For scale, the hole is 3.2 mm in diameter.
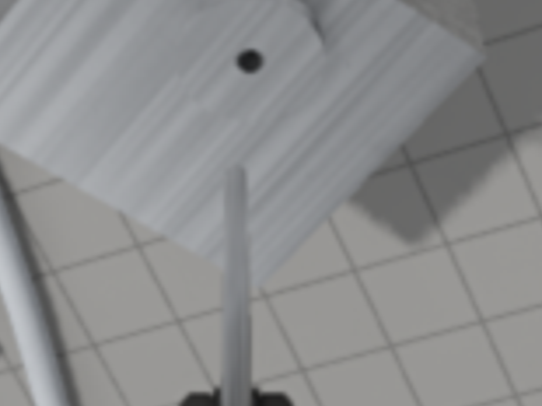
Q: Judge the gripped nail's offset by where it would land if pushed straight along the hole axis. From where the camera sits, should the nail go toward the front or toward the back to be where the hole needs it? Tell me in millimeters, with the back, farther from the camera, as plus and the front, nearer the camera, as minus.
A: -1 mm
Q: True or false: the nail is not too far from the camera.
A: False
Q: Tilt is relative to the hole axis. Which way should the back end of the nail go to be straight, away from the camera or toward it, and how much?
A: Away from the camera, 18 degrees.
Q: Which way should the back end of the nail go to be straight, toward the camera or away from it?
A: Away from the camera, by 18°.
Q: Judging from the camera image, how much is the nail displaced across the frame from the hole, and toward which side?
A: 2 mm toward the left
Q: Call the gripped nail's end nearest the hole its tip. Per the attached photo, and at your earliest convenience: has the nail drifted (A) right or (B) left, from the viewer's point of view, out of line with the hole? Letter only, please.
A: B
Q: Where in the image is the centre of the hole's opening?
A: (250, 61)
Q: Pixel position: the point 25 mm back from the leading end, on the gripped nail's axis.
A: (236, 263)
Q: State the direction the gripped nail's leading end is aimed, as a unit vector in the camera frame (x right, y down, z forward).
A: [0.00, -0.20, 0.98]
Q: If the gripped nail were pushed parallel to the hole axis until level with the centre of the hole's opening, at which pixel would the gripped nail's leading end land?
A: (236, 69)
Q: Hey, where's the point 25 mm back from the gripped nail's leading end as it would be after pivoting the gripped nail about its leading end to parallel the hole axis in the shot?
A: (236, 338)
